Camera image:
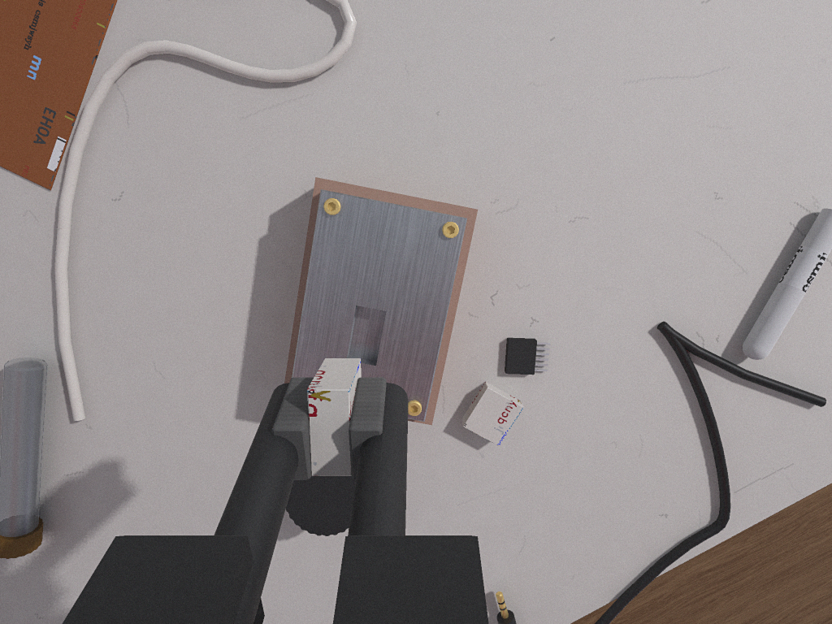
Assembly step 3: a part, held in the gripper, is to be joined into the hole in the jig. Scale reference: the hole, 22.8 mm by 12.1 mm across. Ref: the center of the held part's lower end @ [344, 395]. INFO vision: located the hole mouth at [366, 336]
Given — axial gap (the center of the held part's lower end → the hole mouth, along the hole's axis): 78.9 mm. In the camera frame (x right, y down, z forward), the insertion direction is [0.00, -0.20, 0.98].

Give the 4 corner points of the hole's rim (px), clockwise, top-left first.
[356, 305], [386, 311], [376, 365], [346, 360]
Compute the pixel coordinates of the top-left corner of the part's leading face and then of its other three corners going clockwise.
[325, 357], [360, 357], [362, 431], [328, 431]
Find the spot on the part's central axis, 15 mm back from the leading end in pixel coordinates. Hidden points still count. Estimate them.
[334, 420]
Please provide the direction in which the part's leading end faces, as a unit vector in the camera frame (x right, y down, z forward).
[0.00, -0.21, 0.98]
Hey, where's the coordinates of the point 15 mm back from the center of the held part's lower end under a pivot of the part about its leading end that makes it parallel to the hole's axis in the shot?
[334, 419]
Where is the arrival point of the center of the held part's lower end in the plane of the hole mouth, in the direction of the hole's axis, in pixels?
[371, 325]
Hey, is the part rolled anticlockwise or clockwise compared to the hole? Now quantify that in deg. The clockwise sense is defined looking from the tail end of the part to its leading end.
11° anticlockwise
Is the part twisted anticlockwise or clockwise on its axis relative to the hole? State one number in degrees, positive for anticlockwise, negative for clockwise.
11
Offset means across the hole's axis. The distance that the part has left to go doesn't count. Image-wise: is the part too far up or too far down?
Too far up
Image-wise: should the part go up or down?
Down
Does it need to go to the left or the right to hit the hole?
left
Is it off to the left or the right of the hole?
right
